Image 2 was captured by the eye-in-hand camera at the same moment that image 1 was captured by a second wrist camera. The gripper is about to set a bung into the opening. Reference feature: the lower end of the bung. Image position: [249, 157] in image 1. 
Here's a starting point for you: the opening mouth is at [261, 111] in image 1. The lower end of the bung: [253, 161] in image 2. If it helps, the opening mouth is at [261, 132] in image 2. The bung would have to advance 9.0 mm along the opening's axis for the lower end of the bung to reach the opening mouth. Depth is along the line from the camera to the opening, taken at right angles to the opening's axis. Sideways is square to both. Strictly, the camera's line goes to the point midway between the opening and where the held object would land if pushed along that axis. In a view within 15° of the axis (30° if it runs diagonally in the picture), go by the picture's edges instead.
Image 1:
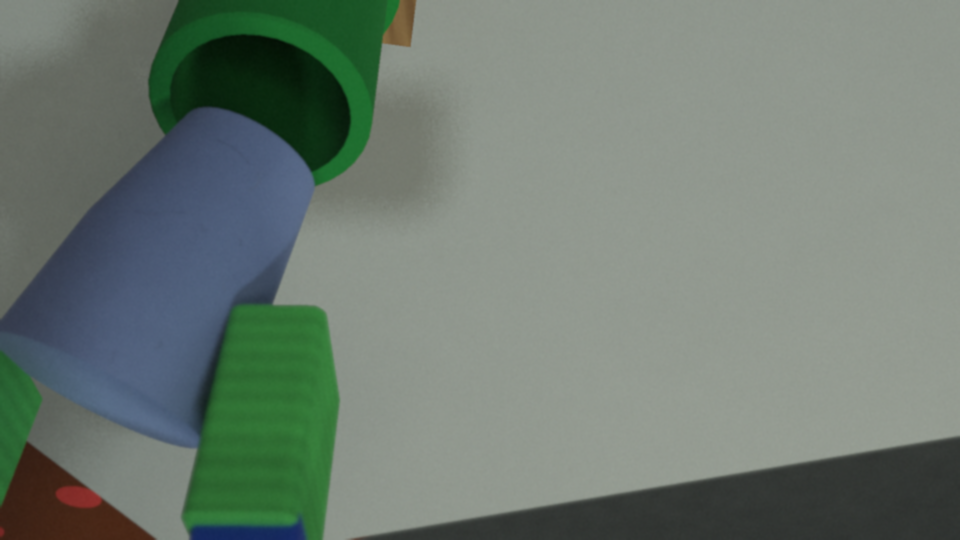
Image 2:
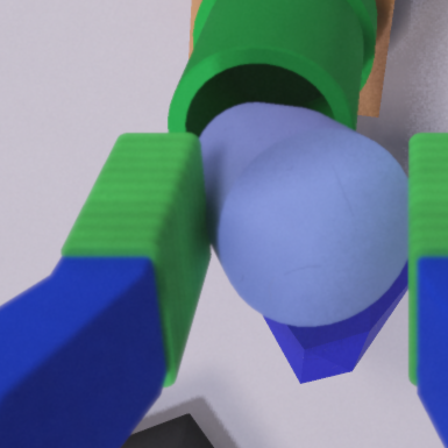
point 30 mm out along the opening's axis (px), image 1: [215, 288]
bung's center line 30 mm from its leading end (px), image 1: [110, 374]
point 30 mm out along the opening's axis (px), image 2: [232, 243]
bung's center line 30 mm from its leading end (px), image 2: [314, 223]
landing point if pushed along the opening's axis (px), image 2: [261, 132]
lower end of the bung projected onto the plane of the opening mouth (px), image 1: [261, 111]

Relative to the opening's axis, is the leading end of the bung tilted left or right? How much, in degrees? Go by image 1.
right, 15.6°

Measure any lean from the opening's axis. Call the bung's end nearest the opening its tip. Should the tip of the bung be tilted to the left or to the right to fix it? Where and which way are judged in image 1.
The tip should be tilted to the left.

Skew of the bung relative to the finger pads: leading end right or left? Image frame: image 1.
right

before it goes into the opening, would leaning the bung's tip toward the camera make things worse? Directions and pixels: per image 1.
yes

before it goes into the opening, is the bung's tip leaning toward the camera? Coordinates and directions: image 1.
yes
